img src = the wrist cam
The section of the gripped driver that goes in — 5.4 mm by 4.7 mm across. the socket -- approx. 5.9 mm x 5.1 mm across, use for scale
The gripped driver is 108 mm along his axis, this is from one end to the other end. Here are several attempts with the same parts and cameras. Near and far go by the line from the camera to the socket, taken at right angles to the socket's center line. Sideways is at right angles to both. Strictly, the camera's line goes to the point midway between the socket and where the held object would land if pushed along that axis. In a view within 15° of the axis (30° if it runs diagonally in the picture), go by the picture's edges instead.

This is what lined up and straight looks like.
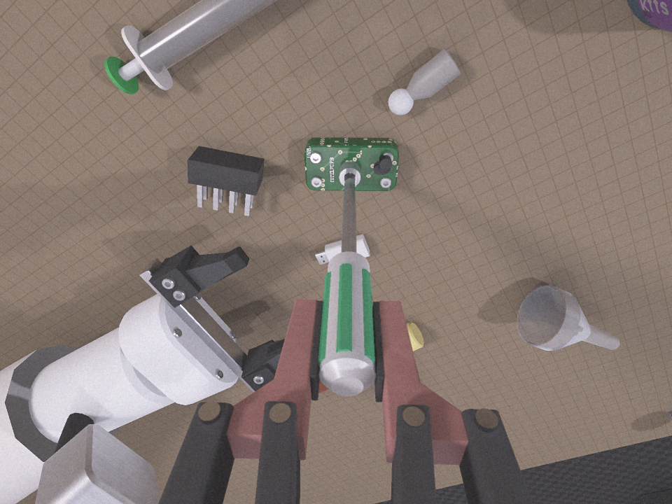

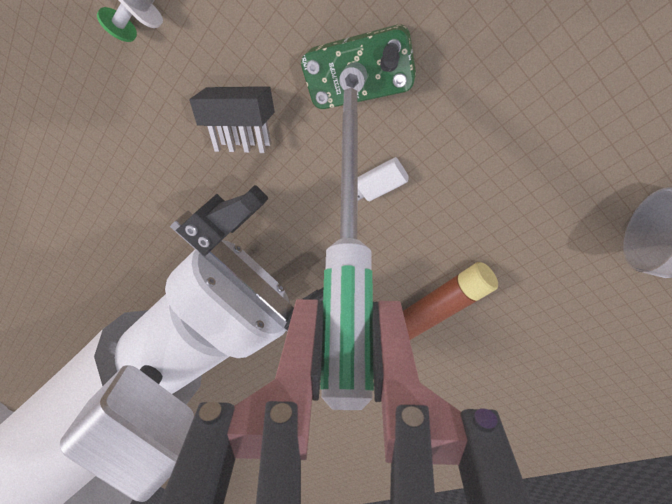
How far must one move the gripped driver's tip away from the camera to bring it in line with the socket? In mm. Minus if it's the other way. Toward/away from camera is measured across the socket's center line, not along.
+2
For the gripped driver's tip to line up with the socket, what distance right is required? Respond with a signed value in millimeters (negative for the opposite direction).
-2
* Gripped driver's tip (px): [350, 92]
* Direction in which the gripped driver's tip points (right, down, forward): [0.02, -0.94, 0.35]

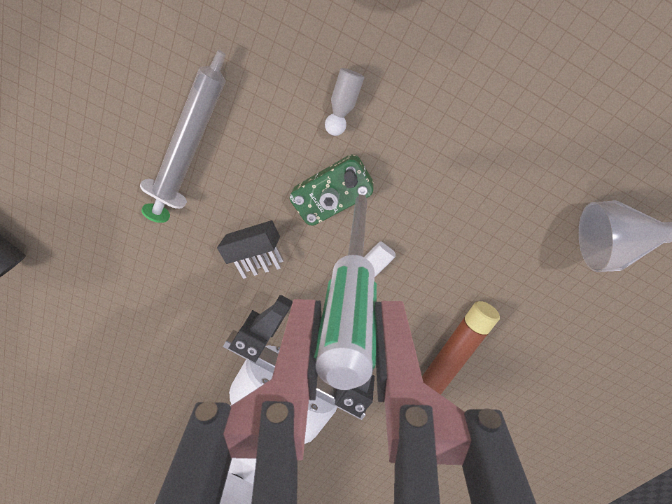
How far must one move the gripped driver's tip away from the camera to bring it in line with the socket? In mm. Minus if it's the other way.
+16
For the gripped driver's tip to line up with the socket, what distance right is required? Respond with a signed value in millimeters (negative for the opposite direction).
-16
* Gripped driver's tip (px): [361, 198]
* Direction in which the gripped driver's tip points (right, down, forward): [0.10, -0.51, 0.86]

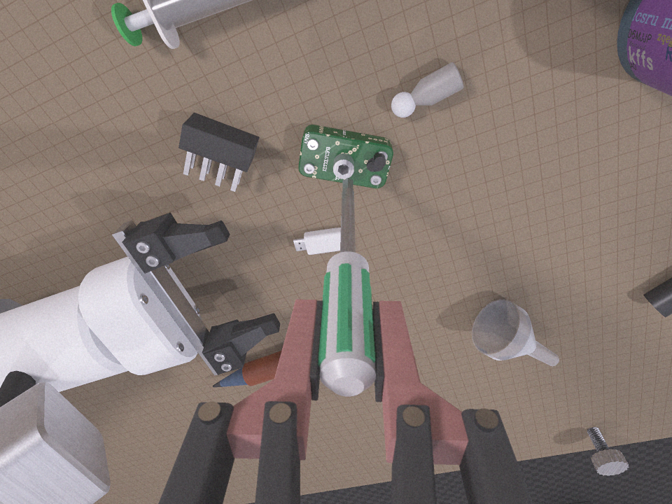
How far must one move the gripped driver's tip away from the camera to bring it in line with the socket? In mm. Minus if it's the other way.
-1
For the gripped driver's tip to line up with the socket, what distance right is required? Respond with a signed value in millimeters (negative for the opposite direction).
-2
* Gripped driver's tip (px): [347, 182]
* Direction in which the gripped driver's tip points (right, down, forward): [0.02, -0.60, 0.80]

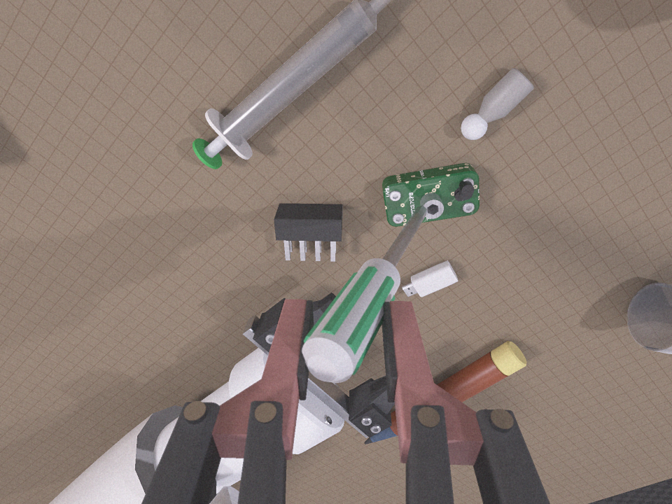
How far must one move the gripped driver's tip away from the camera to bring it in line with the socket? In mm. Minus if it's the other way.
+3
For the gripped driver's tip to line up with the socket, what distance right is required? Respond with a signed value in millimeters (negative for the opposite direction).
+5
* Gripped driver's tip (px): [421, 210]
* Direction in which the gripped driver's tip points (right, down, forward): [0.40, -0.44, 0.81]

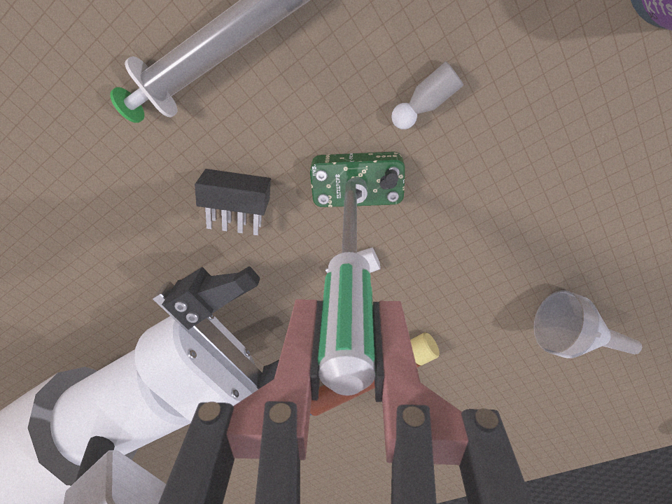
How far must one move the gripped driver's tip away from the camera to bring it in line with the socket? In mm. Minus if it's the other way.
+4
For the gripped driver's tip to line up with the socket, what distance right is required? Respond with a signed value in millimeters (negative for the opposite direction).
+3
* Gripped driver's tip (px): [350, 185]
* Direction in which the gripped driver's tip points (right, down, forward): [0.04, -0.58, 0.81]

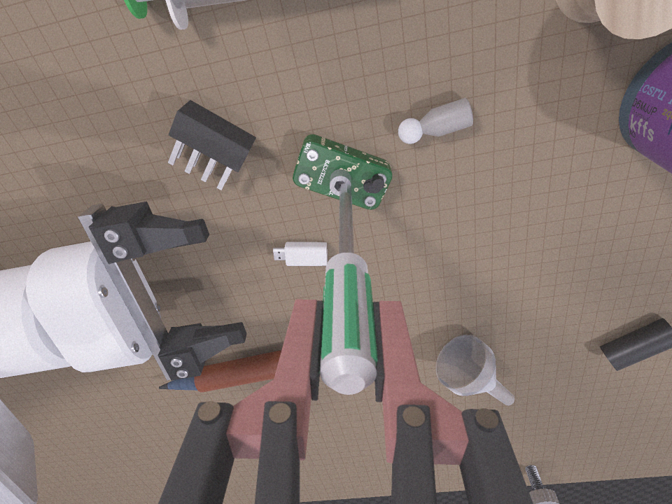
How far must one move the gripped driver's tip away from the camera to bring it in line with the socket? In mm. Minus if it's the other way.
-1
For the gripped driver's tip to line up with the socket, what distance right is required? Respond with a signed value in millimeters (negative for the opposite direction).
-2
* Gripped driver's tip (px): [345, 187]
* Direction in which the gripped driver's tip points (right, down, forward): [0.01, -0.57, 0.82]

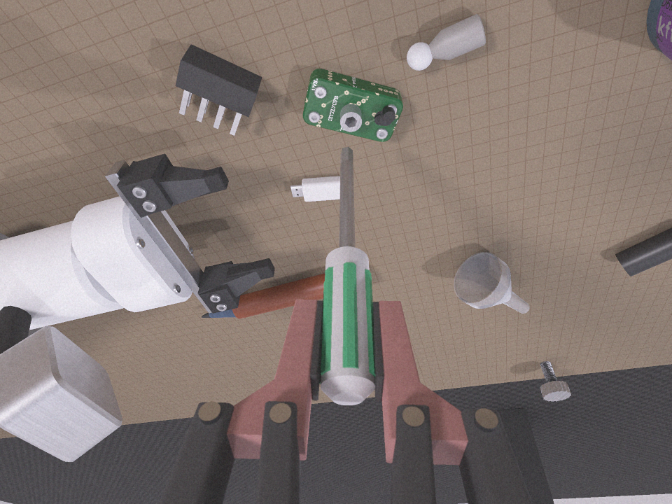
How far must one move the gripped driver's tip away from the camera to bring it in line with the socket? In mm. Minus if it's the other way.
-2
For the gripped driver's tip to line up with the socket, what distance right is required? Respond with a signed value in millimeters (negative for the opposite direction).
+2
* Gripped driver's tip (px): [346, 151]
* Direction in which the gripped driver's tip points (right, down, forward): [0.02, -0.74, 0.67]
